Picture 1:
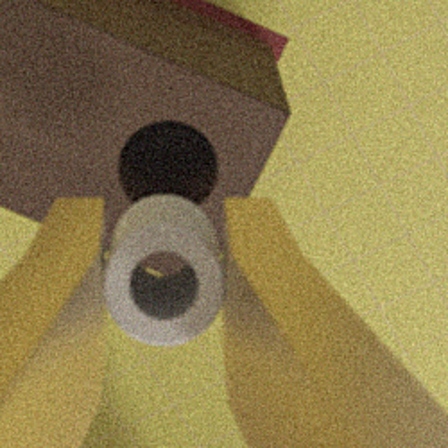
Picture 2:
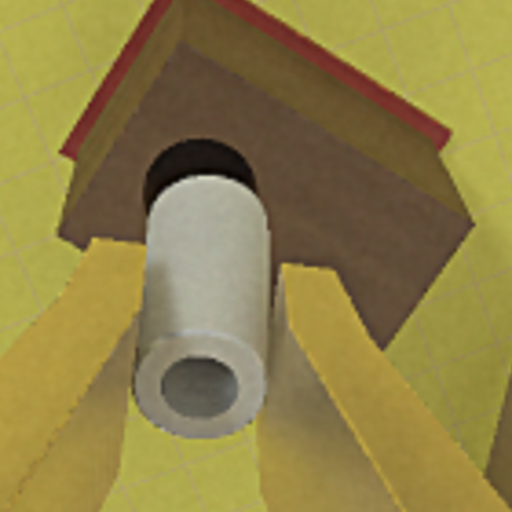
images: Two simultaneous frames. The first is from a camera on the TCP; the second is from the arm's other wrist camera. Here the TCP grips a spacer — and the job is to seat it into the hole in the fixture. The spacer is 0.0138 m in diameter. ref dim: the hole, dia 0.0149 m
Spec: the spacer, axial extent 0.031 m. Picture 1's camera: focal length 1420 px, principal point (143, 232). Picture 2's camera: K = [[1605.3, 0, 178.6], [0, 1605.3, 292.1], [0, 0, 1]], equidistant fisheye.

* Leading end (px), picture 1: (164, 246)
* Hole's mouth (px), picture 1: (167, 168)
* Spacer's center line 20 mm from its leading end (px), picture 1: (164, 270)
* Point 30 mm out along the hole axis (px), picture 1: (168, 241)
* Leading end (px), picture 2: (207, 227)
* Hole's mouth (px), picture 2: (200, 193)
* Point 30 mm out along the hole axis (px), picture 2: (199, 271)
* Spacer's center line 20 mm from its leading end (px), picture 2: (202, 326)
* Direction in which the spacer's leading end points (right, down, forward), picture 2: [0.04, -0.55, 0.83]
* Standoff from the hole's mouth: 24 mm
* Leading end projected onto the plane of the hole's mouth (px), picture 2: (207, 170)
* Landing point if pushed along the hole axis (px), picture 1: (164, 189)

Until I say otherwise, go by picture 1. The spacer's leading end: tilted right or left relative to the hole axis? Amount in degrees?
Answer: 0°

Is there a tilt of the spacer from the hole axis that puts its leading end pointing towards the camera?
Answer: No

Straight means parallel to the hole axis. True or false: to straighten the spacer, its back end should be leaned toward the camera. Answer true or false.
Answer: false

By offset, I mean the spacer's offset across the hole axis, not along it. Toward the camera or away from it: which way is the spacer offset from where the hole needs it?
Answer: Away

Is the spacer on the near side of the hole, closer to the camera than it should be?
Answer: No
